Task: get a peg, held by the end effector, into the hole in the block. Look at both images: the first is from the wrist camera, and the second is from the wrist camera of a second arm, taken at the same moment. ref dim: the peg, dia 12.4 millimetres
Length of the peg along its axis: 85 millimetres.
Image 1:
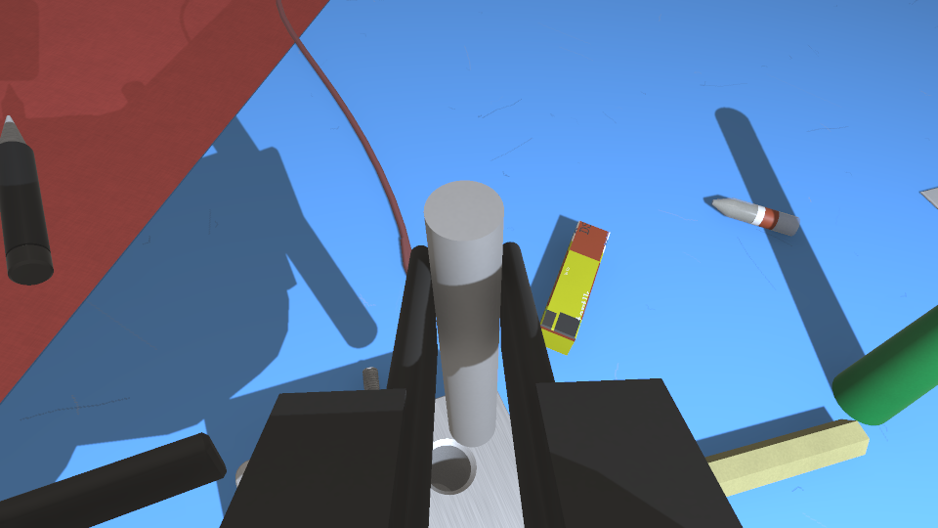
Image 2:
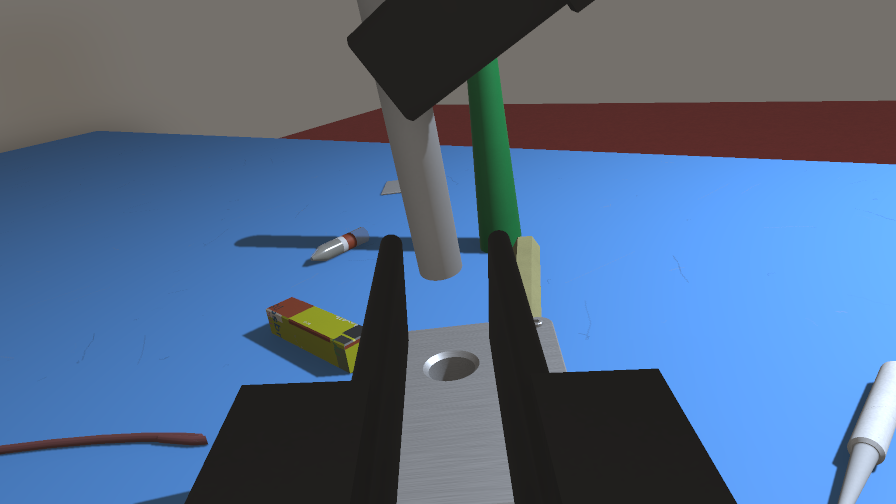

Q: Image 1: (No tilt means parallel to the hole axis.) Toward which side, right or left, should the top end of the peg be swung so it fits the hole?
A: right
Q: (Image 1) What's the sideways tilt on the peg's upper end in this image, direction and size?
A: Left, 9°
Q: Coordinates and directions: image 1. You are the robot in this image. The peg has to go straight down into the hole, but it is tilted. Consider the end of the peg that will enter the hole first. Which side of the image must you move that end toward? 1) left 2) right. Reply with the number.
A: 1
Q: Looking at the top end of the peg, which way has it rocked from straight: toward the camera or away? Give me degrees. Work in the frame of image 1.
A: Toward the camera, 5°
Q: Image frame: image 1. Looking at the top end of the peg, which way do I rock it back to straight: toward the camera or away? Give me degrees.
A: Away from the camera, 5°
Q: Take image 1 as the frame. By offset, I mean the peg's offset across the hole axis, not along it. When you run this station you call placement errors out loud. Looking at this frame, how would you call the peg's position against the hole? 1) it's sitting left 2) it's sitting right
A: 2
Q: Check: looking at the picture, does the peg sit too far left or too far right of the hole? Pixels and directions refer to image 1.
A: Too far right
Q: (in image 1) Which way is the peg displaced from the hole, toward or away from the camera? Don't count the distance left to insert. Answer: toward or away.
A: away
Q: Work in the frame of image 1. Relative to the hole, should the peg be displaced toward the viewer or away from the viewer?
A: Toward the viewer
